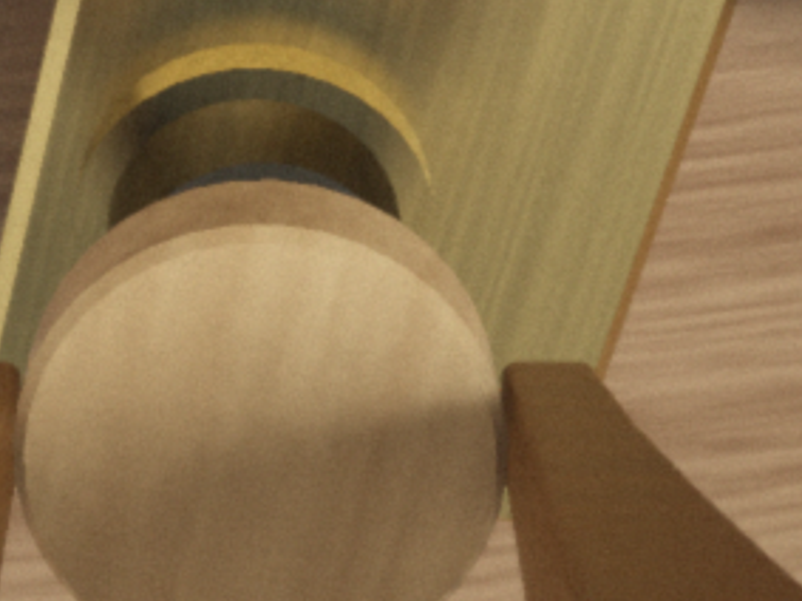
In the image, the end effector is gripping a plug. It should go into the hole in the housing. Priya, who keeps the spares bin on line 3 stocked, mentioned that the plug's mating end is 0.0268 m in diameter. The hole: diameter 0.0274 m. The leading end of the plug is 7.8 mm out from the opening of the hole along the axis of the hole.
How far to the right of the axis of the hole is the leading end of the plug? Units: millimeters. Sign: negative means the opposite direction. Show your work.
Leading end at (262, 295), hole at (253, 231)
Gap along the axis ≈ 7.8 mm
Pushed straight in, it lands at (262, 245)
Its miss has a component of 8.8 px to the right
Scale that way ≈ 10.75 px/mm
Offset = 8.8 / 10.75 = 0.8 mm
Answer: 0.8

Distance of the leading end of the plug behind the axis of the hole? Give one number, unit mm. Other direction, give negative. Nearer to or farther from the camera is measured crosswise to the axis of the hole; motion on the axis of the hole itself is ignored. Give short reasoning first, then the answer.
Leading end at (262, 295), hole at (253, 231)
Gap along the axis ≈ 7.8 mm
Pushed straight in, it lands at (262, 245)
Its miss has a component of 14.4 px away from the viewer
Scale that way ≈ 9.37 px/mm
Offset = 14.4 / 9.37 = 1.5 mm
Answer: 1.5

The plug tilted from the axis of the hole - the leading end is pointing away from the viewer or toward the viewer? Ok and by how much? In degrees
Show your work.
If it were straight, the plug would be seen about 35° from end-on
It's seen about 28° from end-on
Its back end leans 35 - 28 = 7° toward the viewer, so its leading end points away from the viewer
Answer: away, 7°

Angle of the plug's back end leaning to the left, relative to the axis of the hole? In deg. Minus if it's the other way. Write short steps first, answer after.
Leading end at (262, 295)
20 mm back along its center line: (260, 422)
If it were straight, that would be at (263, 449)
The difference has a component of 2.3 px to the left
At about 12.81 px/mm, that's 2.3 / 12.81 = 0.2 mm
Its back end leans asin(0.2 / 20) = 1° that way, so its leading end points to the right
Answer: 1
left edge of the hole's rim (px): (107, 230)
